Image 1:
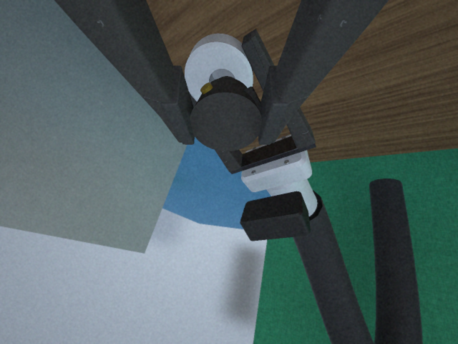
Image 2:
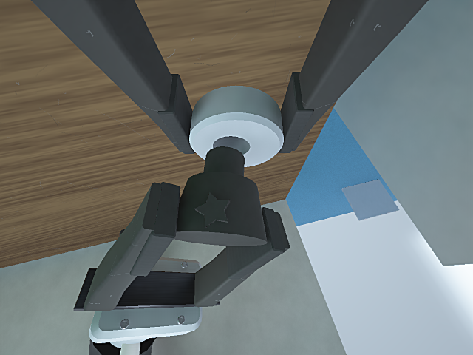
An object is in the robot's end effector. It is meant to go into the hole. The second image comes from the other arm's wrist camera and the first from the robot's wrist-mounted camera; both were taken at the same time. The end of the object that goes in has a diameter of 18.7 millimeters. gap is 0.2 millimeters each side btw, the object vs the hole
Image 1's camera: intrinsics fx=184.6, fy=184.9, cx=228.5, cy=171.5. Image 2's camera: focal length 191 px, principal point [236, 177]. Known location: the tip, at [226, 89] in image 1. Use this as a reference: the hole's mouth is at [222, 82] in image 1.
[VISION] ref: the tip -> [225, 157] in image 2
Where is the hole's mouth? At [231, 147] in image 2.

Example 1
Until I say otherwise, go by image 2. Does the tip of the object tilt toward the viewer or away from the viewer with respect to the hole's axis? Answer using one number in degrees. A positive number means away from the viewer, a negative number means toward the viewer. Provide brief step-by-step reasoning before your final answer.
Tip at [225, 157]
30 mm back along its center line: [219, 218]
If it were straight, that would be at [223, 219]
The difference has a component of 0.4 px toward the viewer
At about 0.48 px/mm, that's 0.4 / 0.48 = 0.8 mm
Its tail end leans asin(0.8 / 30) = 2° that way, so its tip points away from the viewer
Final answer: +2
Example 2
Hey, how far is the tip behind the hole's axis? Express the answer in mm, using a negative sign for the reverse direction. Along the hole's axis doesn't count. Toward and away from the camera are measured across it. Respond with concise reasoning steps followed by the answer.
Image 2: tip at [225, 157], hole at [231, 147]
Image 1: tip at [226, 89], hole at [222, 82]
Let g be the gap along the axis, d the offset away from image 2's camera, and s the offset to the right in image 2
s ≈ -2.8 mm
In image 2 it looks 4.7 mm out along the axis: 0.84 g + 0.54 d + 0.01 s = 4.7
In image 1 it looks 3.3 mm out along the axis: 0.47 g - 0.68 d + 0.57 s = 3.3
Solving: g = 7.1 mm, d = -2.3 mm
Final answer: -2.3
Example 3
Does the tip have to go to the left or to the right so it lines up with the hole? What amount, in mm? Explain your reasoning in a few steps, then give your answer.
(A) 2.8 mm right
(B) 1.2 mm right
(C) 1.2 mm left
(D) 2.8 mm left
Tip at [225, 157], hole at [231, 147]
Gap along the axis ≈ 7.1 mm
Pushed straight in, it lands at [225, 144]
Its miss has a component of 5.6 px to the left
Scale that way ≈ 1.98 px/mm
Offset = 5.6 / 1.98 = 2.8 mm
Final answer: A
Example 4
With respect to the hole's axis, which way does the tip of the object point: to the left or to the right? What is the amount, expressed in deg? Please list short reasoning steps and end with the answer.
Tip at [225, 157]
30 mm back along its center line: [219, 218]
If it were straight, that would be at [223, 219]
The difference has a component of 4.0 px to the left
At about 2.38 px/mm, that's 4.0 / 2.38 = 1.7 mm
Its tail end leans asin(1.7 / 30) = 3° that way, so its tip points to the right
Final answer: 3 degrees right
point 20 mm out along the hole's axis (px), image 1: [219, 98]
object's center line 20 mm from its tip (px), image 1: [226, 106]
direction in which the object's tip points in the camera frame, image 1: [0.01, -0.79, 0.61]
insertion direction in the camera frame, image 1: [0.07, -0.79, 0.60]
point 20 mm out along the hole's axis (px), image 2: [230, 183]
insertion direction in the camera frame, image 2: [0.01, -0.92, 0.40]
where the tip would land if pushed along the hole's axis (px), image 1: [227, 84]
